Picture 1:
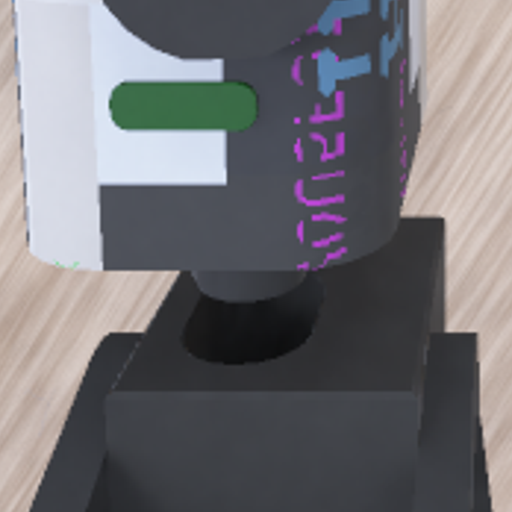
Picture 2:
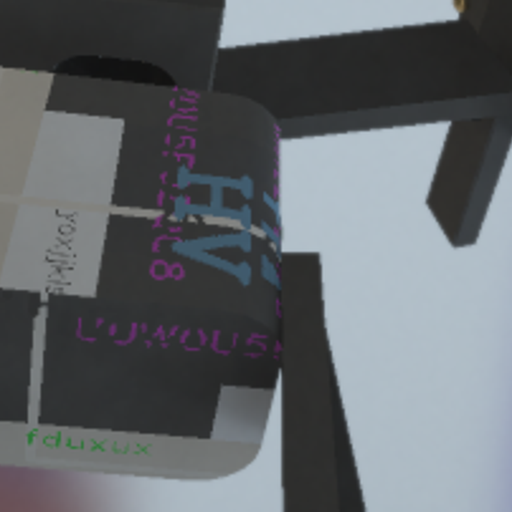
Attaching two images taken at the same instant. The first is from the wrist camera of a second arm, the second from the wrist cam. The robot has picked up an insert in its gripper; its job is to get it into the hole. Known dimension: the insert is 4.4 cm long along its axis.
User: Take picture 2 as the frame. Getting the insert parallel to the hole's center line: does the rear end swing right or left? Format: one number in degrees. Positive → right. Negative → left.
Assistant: 0.0

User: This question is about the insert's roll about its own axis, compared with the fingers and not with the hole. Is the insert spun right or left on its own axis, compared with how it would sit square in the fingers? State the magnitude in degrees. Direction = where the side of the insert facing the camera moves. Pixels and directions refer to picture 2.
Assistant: right, 8.8°

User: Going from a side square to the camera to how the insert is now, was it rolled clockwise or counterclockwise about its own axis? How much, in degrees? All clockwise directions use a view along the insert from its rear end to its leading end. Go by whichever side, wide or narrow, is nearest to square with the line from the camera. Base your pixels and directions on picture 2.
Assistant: counterclockwise, 3.5°

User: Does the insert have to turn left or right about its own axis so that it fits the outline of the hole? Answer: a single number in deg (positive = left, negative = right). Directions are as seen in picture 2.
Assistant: 0.0

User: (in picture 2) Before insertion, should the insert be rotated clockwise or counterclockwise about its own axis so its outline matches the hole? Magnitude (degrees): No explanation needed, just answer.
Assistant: 0.0°
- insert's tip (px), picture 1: [259, 260]
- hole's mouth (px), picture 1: [256, 311]
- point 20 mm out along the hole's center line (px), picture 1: [249, 111]
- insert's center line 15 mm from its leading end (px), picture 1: [254, 109]
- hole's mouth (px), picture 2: [113, 90]
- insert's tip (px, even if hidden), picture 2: [109, 112]
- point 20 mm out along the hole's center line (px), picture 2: [94, 191]
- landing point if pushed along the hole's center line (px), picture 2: [113, 88]
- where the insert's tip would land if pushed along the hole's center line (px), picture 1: [261, 311]

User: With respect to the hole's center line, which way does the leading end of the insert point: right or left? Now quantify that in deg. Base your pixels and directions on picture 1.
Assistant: left, 0.1°
